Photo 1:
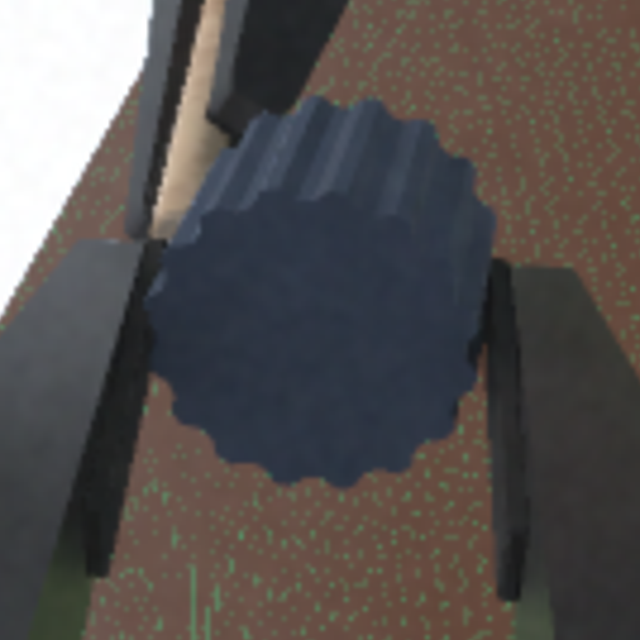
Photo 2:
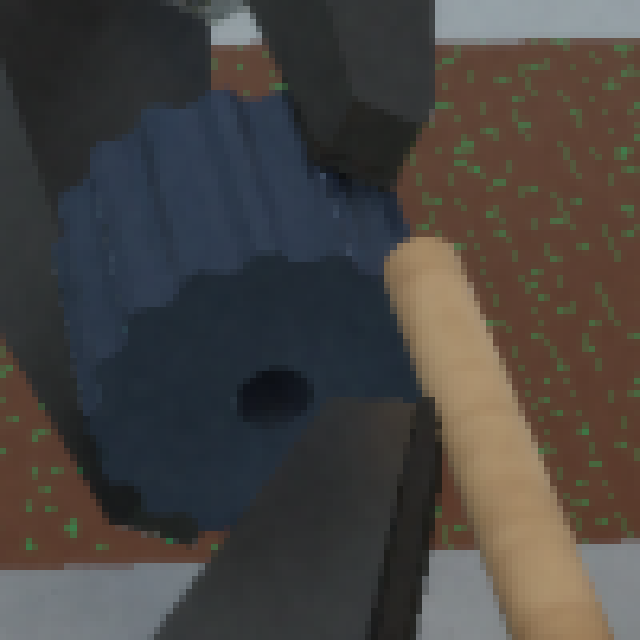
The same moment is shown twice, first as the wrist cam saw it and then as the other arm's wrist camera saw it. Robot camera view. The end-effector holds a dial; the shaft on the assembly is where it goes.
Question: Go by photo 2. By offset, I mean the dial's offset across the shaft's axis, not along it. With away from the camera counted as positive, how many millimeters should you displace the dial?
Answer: -10.6 mm
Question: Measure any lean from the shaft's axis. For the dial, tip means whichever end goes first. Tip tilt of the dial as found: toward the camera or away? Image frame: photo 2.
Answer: As found, the tip is tilted 9° away from the camera.
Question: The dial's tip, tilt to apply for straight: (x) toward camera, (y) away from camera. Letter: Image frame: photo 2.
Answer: x
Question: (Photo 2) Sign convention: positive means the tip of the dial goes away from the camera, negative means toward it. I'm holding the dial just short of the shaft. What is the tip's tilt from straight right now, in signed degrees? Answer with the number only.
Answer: 9
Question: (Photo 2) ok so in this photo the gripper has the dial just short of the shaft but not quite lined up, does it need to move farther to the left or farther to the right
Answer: farther to the right
